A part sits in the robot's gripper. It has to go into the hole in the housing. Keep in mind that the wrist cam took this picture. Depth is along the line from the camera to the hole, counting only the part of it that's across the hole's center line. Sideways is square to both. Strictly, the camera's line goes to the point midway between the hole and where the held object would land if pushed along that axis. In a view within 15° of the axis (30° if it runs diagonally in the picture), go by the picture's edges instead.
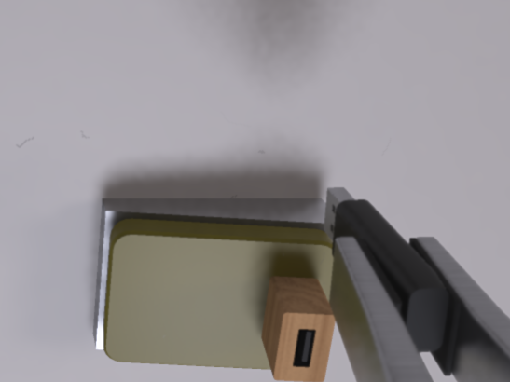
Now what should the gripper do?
Swing the part's back end 5° left, pivoting on its tip. Twist it 4° clockwise, as seen from its back end. Move the part 22.5 mm left and 37.3 mm away from the camera. Then guide it straight in.

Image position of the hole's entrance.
(304, 348)

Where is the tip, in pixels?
(333, 208)

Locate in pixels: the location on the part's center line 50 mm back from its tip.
(420, 313)

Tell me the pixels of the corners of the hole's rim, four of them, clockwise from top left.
(298, 328), (316, 329), (309, 367), (292, 366)

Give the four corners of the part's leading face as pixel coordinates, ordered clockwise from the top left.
(326, 187), (344, 186), (340, 229), (323, 230)

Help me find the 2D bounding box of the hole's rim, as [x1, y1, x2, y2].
[292, 328, 316, 367]

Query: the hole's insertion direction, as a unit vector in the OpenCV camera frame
[-0.01, -0.34, 0.94]

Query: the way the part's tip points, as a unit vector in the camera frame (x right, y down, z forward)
[-0.10, -0.32, 0.94]

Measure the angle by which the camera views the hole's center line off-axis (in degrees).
37°

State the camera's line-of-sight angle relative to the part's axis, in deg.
32°

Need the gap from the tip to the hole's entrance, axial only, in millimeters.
1.8 mm

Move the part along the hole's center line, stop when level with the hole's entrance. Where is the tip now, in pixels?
(331, 205)

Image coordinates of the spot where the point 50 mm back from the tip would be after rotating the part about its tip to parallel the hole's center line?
(397, 317)
